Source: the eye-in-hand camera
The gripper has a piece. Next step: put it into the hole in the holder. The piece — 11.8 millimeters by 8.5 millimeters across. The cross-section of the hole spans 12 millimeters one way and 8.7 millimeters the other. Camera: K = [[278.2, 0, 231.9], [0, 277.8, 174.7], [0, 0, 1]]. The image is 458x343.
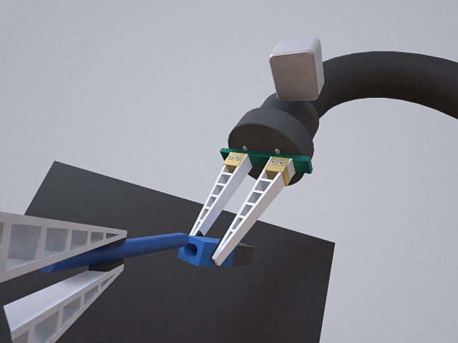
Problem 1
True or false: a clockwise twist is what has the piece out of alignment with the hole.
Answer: False
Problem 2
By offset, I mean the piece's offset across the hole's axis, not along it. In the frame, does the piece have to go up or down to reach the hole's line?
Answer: It has to go down in the frame.
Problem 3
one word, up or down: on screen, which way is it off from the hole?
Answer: up
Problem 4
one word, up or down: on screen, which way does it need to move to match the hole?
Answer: down
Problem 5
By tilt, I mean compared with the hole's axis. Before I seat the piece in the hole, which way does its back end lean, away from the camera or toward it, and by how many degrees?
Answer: Toward the camera, by 4.8 degrees.
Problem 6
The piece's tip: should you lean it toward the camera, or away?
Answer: toward
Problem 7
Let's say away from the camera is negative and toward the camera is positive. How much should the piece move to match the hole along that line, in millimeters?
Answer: -2.0 mm
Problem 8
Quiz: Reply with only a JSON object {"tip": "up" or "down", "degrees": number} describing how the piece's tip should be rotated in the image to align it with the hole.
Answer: {"tip": "down", "degrees": 9.2}
